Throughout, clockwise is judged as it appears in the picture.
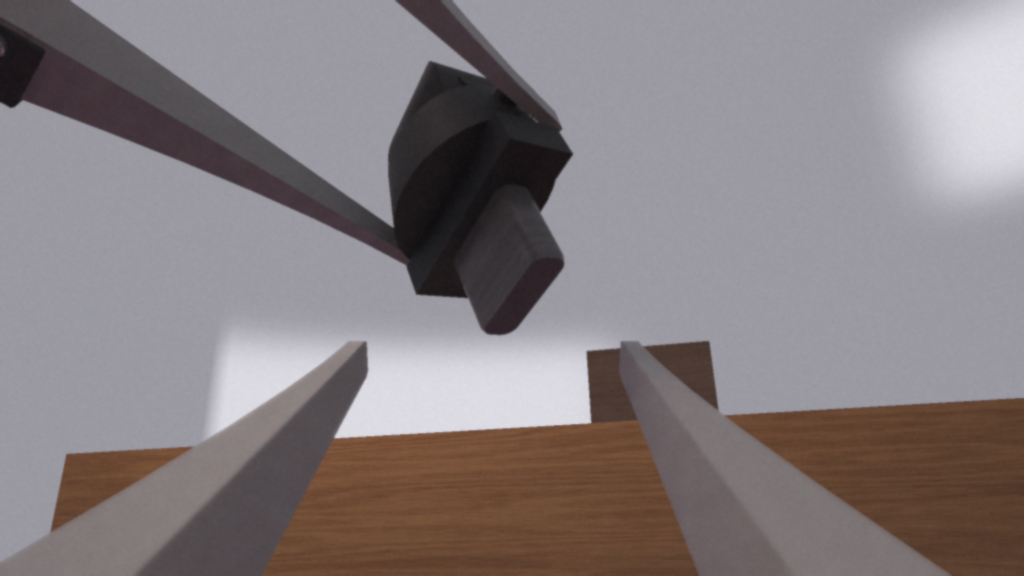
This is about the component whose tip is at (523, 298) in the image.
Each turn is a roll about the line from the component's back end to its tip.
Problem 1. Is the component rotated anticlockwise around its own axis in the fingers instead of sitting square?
Yes
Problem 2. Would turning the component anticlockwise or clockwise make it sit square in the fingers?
Clockwise
